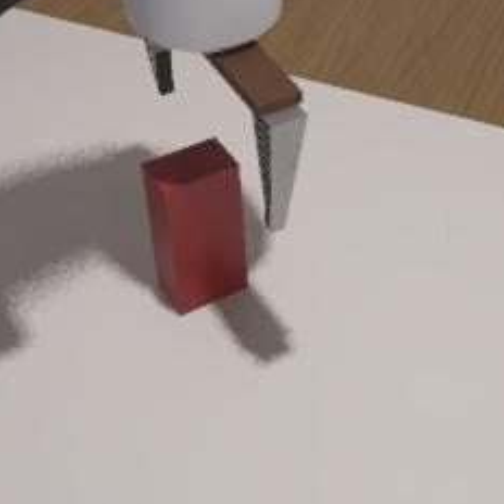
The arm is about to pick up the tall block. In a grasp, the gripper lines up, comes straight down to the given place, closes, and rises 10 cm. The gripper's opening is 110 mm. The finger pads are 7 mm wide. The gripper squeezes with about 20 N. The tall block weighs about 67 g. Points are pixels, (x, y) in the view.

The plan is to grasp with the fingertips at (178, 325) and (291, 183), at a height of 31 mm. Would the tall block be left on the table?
Yes
